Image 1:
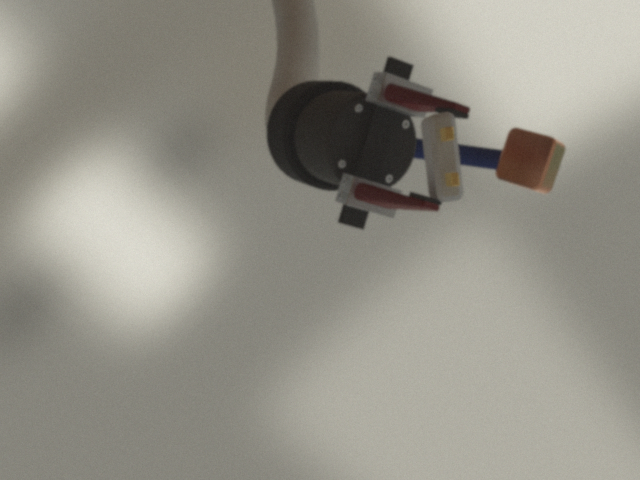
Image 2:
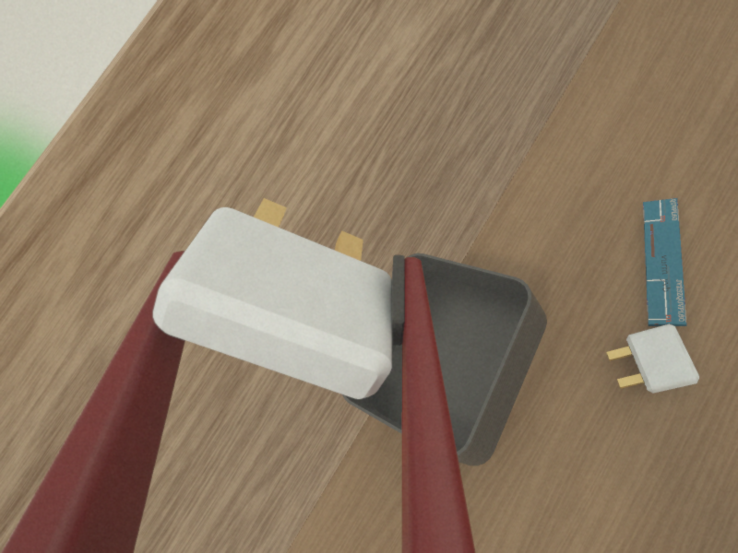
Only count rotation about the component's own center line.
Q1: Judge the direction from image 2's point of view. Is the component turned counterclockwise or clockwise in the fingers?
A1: clockwise
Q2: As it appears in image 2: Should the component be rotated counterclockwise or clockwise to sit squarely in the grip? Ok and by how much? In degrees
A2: counterclockwise, 24°
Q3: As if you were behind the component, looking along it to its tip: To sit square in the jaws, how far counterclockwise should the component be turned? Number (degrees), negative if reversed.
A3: 24
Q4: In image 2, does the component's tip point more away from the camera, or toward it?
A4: away
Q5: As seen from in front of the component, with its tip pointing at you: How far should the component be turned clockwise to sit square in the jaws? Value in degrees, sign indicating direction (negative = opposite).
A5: 24
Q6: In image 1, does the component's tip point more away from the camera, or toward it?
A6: toward
